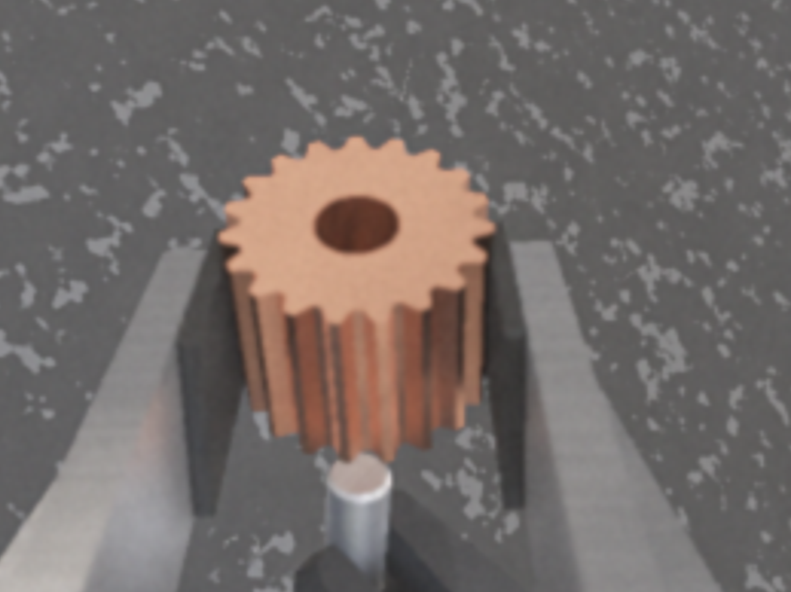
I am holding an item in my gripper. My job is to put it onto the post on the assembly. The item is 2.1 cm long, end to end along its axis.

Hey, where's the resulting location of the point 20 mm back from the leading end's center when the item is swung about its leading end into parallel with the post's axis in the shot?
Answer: (374, 224)
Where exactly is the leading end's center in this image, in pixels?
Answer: (365, 366)
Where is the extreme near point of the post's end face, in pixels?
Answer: (358, 495)
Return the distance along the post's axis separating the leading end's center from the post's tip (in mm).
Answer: 13.1 mm
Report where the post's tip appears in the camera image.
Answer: (359, 474)
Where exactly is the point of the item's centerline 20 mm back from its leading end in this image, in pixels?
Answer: (357, 233)
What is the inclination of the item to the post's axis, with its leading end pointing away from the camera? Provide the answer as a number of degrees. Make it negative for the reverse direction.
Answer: 4
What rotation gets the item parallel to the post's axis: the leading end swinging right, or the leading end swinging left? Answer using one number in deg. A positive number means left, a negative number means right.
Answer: 5
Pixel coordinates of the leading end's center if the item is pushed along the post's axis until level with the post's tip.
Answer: (360, 447)
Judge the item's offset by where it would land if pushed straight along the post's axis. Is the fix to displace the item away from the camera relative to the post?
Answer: No
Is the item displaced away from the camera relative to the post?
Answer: Yes
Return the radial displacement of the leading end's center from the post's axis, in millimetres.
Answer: 4.1 mm
